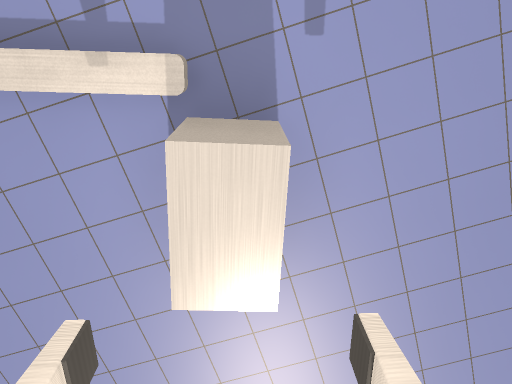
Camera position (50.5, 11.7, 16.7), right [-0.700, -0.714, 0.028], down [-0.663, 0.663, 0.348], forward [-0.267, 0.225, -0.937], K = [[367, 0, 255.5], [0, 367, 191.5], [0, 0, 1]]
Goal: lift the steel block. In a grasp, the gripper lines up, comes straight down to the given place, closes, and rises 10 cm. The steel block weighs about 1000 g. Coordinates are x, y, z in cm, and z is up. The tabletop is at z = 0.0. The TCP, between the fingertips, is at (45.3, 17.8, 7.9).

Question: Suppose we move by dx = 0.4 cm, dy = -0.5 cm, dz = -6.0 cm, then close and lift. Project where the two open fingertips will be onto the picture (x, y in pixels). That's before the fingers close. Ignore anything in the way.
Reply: (146, 232) and (318, 229)

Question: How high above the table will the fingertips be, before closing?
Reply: 1.9 cm

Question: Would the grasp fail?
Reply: No.

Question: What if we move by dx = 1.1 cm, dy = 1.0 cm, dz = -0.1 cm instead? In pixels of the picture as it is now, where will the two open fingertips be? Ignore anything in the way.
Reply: (45, 338) and (301, 332)
